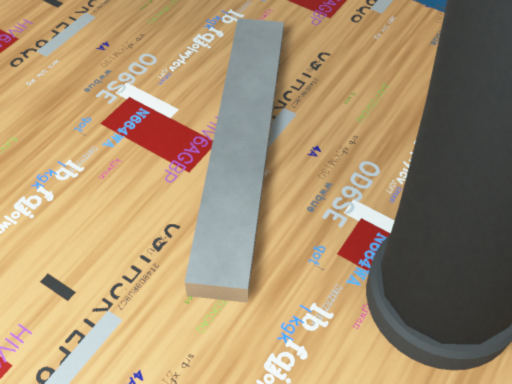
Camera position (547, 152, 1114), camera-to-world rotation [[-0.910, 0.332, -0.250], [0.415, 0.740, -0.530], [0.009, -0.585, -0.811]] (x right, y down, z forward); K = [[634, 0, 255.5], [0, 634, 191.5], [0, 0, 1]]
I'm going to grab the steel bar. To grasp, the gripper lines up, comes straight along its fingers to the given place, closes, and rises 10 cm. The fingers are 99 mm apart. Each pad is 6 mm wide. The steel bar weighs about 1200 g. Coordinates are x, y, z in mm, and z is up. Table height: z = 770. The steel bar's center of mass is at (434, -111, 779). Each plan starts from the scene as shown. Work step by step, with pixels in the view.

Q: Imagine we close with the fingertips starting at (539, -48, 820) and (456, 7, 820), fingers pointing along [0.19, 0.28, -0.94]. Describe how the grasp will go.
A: Open fingertips: (113, 230) and (292, 256)
Their height above the table: 50 mm
Way in: clear.
Between the pads: nothing. They close 92 mm to the side of it.
Answer: The fingers miss it, and close on air.

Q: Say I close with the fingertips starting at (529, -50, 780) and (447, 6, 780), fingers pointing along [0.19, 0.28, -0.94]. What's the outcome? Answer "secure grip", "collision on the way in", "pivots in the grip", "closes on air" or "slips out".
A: Open fingertips: (139, 257) and (302, 283)
Their height above the table: 10 mm
Way in: clear.
The fingers overlap it by 9 mm from their tips.
Width at the pads: 36 mm
Once gripped, the pads press on it head-on.
Weight: about 1200 g
Center of mass: (242, 140)
That's more twist than the pads can resist.
Answer: pivots in the grip

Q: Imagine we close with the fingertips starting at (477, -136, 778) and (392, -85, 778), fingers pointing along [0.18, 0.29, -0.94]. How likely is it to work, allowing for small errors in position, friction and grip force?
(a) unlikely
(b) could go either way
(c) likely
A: Open fingertips: (171, 134) and (313, 148)
Their height above the table: 8 mm
Way in: clear.
The fingers overlap it by 11 mm from their tips.
Width at the pads: 36 mm
Once gripped, the pads press on it head-on.
Weight: about 1200 g
Center of mass: (242, 140)
The pads can hold that.
Answer: c

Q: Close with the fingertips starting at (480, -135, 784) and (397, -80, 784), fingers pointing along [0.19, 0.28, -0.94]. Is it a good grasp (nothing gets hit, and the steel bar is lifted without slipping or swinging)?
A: Open fingertips: (167, 132) and (310, 151)
Their height above the table: 14 mm
Way in: clear.
The fingers overlap it by 5 mm from their tips.
Width at the pads: 36 mm
Once gripped, the pads press on it head-on.
Weight: about 1200 g
Center of mass: (242, 140)
The pads can hold that.
Answer: Yes.
